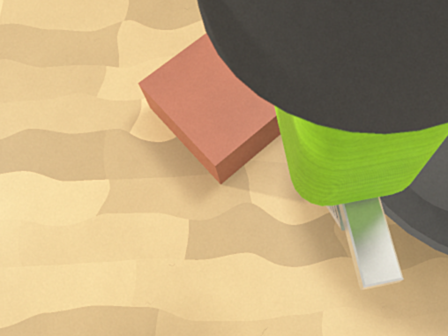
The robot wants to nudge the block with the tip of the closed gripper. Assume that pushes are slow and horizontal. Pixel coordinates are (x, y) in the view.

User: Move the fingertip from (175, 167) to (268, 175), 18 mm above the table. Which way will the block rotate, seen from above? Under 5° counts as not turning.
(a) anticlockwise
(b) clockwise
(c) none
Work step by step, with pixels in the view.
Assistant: In the view, it goes mostly right.
The center of mass is at (217, 104).
The push's line passes below the center of mass.
Pushing right, below the center of mass, turns it counterclockwise.
Answer: a
